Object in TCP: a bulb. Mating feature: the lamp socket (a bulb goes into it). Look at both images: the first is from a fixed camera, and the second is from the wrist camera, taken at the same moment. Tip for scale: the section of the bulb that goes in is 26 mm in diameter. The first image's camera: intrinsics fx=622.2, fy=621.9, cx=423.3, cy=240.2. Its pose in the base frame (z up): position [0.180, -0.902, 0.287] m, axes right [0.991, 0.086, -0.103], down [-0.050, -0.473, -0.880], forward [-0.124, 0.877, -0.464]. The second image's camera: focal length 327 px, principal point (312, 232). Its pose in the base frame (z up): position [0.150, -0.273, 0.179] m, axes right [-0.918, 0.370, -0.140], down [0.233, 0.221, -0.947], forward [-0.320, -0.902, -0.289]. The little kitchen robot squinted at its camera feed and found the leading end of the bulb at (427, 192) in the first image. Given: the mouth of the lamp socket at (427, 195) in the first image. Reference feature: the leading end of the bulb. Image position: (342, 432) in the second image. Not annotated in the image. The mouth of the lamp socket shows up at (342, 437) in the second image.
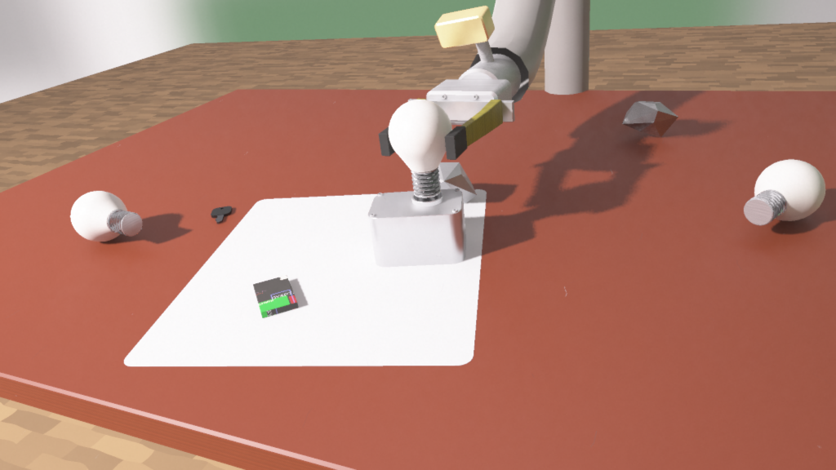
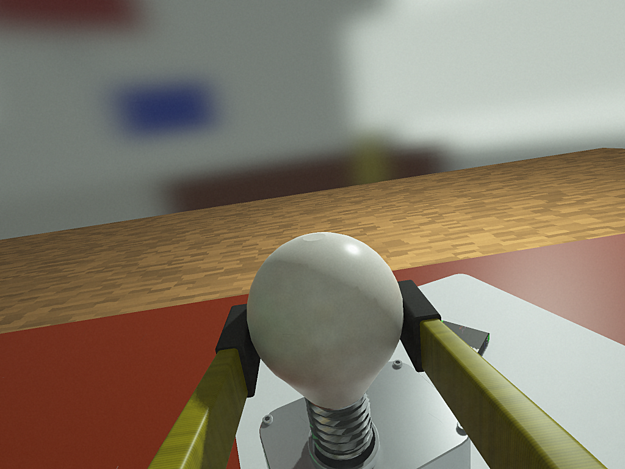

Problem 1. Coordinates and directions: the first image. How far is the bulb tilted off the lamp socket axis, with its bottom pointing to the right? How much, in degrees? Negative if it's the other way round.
0.3
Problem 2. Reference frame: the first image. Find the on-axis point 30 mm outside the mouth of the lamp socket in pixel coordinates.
(424, 165)
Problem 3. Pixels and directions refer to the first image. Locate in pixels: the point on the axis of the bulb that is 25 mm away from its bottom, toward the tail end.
(424, 167)
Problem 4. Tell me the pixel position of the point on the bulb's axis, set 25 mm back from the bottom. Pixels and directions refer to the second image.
(335, 384)
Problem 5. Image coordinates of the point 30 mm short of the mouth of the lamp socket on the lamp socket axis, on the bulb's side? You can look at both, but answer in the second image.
(334, 379)
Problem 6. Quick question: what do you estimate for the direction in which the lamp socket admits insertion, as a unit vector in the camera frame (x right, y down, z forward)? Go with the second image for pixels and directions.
[0.14, 0.95, 0.29]
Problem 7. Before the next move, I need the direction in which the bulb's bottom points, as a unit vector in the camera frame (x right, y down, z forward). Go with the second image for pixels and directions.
[0.14, 0.95, 0.28]
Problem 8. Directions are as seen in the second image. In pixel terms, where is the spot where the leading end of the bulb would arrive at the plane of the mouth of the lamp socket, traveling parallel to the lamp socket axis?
(342, 437)
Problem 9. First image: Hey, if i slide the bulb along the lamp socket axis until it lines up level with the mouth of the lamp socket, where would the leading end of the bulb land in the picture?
(427, 195)
